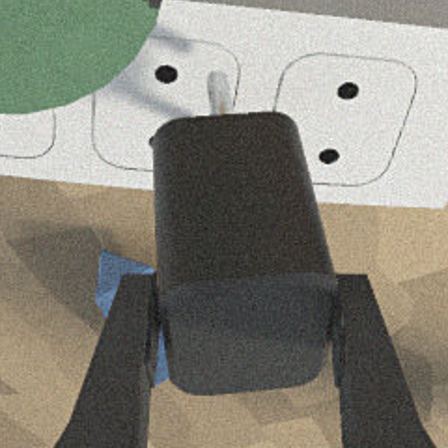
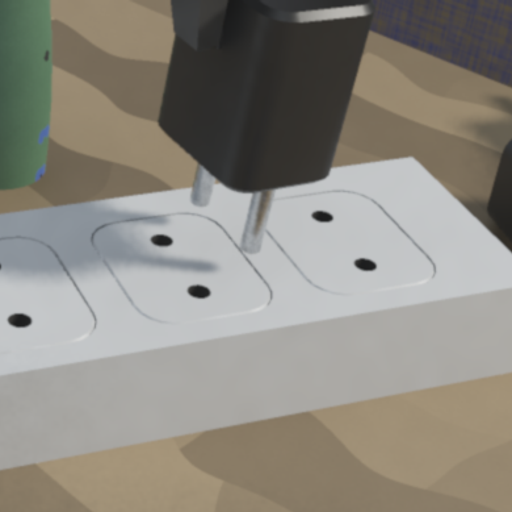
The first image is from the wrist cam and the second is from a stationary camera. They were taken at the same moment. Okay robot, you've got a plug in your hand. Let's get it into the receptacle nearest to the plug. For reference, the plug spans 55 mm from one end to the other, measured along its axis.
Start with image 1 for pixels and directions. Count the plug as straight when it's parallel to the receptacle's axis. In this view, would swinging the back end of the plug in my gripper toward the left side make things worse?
No

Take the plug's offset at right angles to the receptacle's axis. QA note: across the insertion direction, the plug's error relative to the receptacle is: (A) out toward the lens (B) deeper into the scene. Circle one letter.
A

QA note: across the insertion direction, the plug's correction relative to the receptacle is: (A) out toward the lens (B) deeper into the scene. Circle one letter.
B

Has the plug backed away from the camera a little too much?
No

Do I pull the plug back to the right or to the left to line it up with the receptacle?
left

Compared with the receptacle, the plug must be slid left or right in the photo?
Left

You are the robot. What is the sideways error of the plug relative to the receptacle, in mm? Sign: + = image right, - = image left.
+12 mm

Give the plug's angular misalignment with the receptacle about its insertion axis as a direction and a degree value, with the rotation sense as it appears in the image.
anticlockwise 8 deg

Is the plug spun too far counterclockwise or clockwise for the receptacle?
Counterclockwise

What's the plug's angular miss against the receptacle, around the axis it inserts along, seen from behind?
8 degrees counterclockwise
